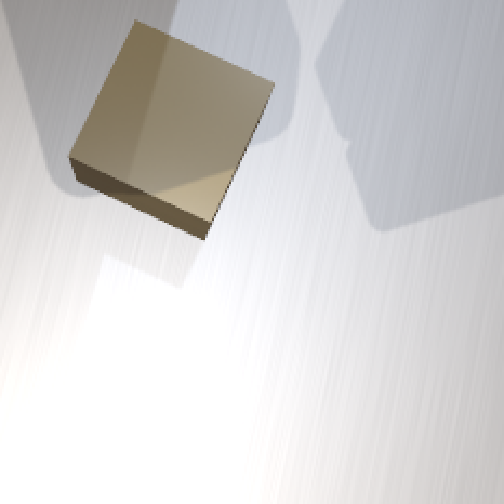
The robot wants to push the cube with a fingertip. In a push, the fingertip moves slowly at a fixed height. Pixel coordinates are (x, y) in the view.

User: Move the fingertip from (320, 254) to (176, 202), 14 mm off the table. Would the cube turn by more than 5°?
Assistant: Yes
